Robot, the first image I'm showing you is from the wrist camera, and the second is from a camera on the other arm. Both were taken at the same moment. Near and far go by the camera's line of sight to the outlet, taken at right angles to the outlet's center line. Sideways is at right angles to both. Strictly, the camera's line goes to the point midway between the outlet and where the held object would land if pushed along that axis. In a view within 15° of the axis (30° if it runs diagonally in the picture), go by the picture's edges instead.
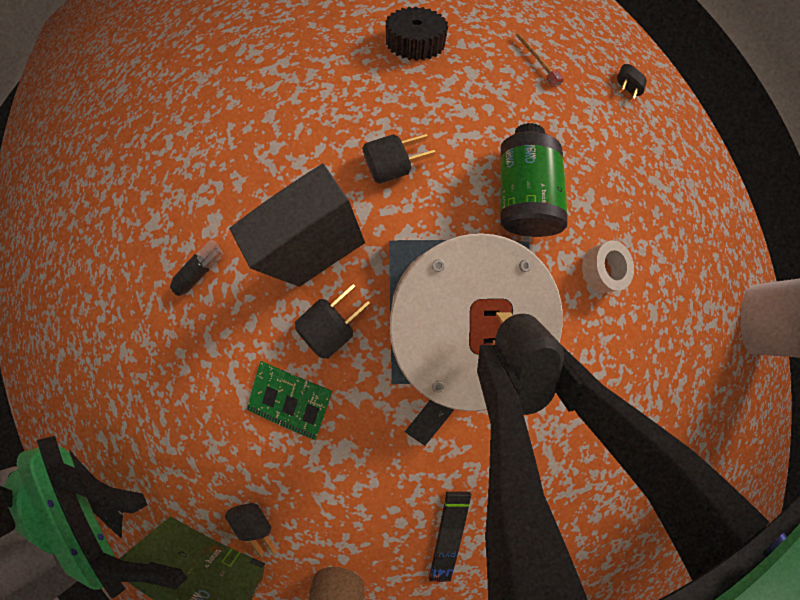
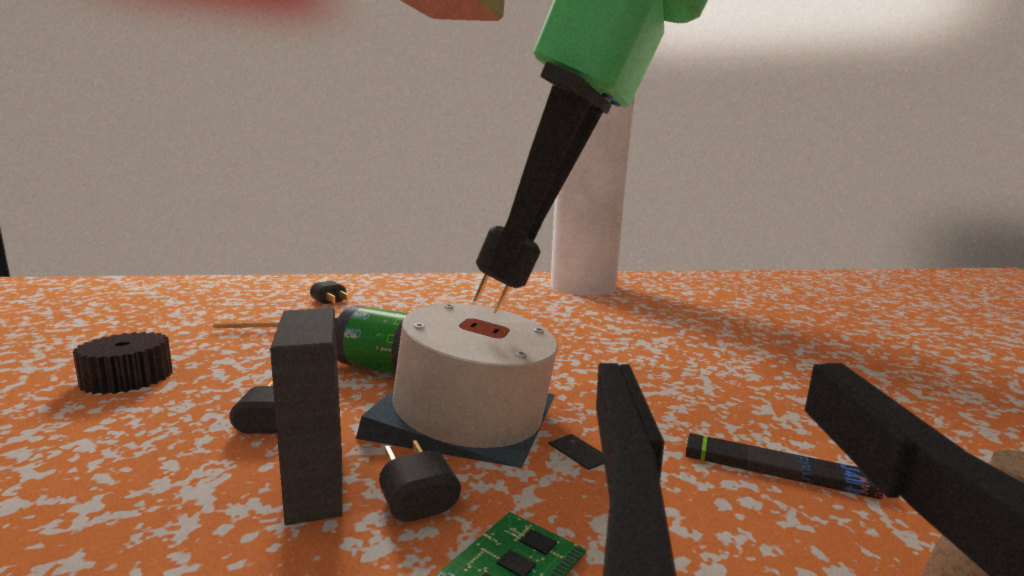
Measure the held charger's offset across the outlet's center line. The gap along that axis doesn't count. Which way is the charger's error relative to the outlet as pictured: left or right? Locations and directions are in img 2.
Left
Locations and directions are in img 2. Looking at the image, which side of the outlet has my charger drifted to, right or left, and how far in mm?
Left, 1.4 mm
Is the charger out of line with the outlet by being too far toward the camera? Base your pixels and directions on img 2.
No
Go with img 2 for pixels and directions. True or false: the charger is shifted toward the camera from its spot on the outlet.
False
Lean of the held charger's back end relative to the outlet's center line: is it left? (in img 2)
No
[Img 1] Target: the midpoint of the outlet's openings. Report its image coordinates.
(491, 327)
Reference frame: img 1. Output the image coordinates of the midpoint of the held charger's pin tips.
(501, 328)
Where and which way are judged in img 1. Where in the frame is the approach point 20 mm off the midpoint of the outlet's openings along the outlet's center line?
(505, 335)
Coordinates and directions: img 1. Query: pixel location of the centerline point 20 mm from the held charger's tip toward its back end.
(516, 350)
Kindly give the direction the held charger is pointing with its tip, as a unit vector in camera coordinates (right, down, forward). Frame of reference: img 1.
[0.00, -0.32, 0.95]
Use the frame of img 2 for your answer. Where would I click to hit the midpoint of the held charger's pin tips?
(485, 306)
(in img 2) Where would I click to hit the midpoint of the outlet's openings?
(484, 328)
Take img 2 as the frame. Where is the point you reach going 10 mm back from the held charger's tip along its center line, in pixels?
(493, 290)
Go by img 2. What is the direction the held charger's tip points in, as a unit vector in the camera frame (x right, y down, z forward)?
[-0.39, 0.86, 0.33]
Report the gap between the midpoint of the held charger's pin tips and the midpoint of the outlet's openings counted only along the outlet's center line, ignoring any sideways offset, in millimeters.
12.0
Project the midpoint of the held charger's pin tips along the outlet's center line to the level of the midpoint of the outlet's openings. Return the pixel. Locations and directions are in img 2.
(482, 326)
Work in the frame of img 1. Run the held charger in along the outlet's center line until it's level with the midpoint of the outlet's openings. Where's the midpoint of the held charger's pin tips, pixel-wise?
(493, 323)
